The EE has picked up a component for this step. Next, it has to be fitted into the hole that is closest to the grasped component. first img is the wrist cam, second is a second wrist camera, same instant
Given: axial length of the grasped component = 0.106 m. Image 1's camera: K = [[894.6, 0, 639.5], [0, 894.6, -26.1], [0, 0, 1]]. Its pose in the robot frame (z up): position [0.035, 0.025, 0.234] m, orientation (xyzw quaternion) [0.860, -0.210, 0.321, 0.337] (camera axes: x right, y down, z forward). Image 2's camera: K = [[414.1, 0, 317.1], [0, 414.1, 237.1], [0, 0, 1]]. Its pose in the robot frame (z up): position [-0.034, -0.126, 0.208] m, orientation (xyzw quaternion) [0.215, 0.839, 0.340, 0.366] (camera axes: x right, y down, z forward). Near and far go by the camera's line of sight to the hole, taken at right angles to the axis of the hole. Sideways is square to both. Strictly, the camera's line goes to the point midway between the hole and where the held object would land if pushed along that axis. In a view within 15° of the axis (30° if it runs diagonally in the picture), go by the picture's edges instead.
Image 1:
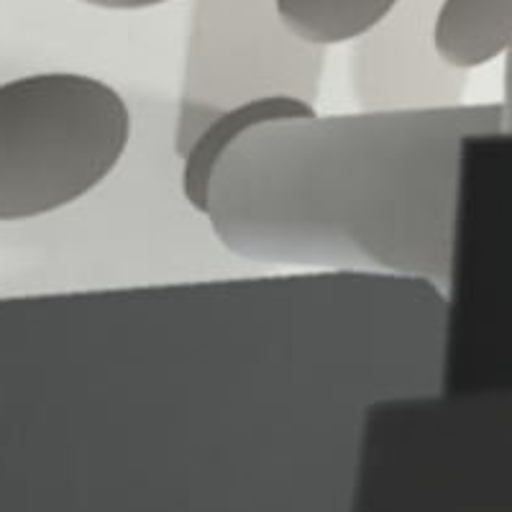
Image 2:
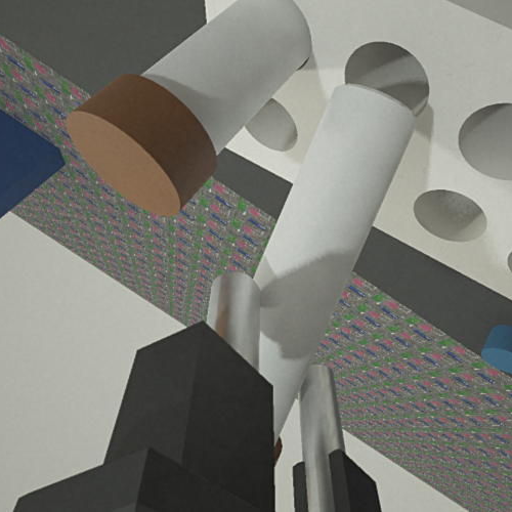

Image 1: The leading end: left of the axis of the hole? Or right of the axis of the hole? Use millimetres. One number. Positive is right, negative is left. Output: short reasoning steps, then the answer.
Leading end at [271, 189], hole at [255, 156]
Gap along the axis ≈ 8.6 mm
Pushed straight in, it lands at [248, 160]
Its miss has a component of 8.0 px left
Scale that way ≈ 6.46 px/mm
Offset = 8.0 / 6.46 = 1.2 mm
Answer: -1.2
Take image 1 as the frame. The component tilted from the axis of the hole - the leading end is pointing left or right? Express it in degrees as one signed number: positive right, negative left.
-23
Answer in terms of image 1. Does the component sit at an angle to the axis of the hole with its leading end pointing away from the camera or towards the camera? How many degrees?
away, 26°
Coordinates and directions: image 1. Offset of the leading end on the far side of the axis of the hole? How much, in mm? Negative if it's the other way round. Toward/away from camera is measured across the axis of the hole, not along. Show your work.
Image 1: leading end at [271, 189], hole at [255, 156]
Image 2: leading end at [376, 104], hole at [385, 86]
Let g be the gap along the axis, d the offset away from image 1's camera, and s the offset to the right in image 1
s ≈ -1.2 mm
In image 1 it looks 5.9 mm out along the axis: 0.72 g + 0.7 d = 5.9
In image 2 it looks 4.6 mm out along the axis: 0.62 g - 0.32 d + 0.71 s = 4.6
Solving: g = 8.6 mm, d = -0.4 mm
Answer: -0.4
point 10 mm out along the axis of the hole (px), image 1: [283, 190]
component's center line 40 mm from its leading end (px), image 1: [431, 190]
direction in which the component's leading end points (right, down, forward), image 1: [-0.80, 0.14, 0.59]
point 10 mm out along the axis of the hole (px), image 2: [369, 107]
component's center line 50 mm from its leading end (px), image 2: [298, 283]
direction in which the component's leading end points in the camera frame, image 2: [0.40, -0.92, -0.06]
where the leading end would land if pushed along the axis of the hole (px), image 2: [389, 85]
